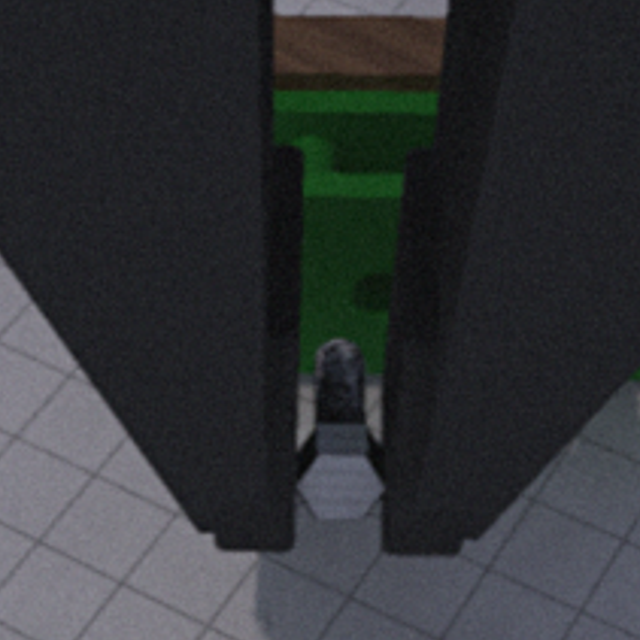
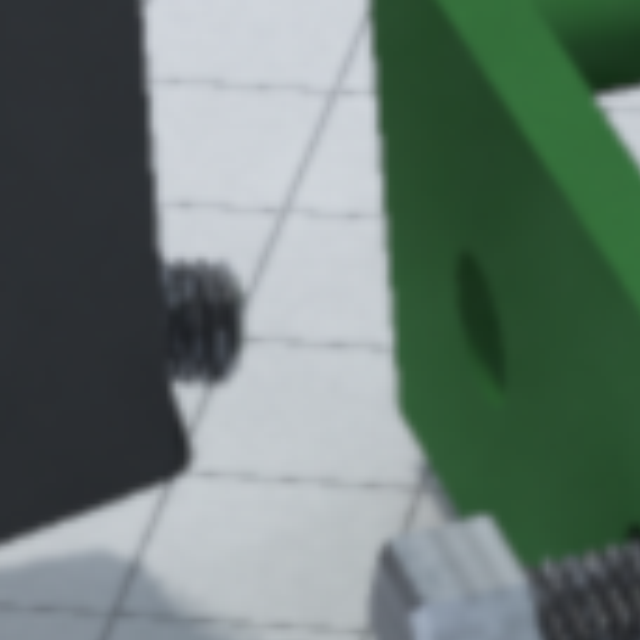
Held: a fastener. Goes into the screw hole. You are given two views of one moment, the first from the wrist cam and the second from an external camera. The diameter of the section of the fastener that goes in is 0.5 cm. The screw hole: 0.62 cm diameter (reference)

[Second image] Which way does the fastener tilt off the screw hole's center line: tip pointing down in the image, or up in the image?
Down

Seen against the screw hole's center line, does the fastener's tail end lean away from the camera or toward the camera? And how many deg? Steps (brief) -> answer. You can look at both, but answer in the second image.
If it were straight, the fastener would be seen about 79° from end-on
It's seen about 70° from end-on
Its tail end leans 79 - 70 = 9° toward the camera, so its tip points away from the camera
=> Toward, 9°

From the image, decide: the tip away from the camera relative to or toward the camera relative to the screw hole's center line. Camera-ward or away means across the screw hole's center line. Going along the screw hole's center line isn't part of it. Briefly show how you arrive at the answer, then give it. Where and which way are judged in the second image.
The second image: tip at (225, 324), screw hole at (481, 328)
The first image: tip at (339, 360), screw hole at (381, 295)
Let g be the gap along the axis, d the offset away from the second image's camera, and s the offset downward in the second image
s ≈ -2.2 mm
In the second image it looks 9.5 mm out along the axis: 0.97 g + 0.23 d = 9.5
In the first image it looks -4.2 mm across the axis (right is positive): -0.86 d + 0.51 s = -4.2
Solving: g = 8.9 mm, d = 3.6 mm
=> Away
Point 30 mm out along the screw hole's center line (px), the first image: (382, 530)
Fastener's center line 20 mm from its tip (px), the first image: (340, 477)
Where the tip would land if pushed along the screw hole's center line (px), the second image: (448, 277)
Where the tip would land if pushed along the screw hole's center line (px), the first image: (340, 295)

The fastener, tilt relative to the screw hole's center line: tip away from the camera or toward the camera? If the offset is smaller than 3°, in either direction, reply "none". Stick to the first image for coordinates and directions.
Away

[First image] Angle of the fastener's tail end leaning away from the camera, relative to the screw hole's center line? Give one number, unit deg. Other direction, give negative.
-16
